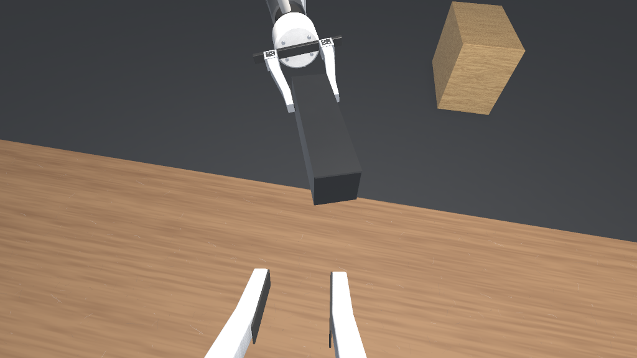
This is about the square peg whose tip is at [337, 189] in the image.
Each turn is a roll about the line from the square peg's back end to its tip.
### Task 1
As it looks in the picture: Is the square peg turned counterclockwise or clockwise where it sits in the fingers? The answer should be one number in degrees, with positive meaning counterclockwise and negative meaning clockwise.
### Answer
-8
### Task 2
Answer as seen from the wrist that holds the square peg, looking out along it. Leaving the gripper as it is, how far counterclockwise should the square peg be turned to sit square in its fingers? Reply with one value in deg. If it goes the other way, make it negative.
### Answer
-8
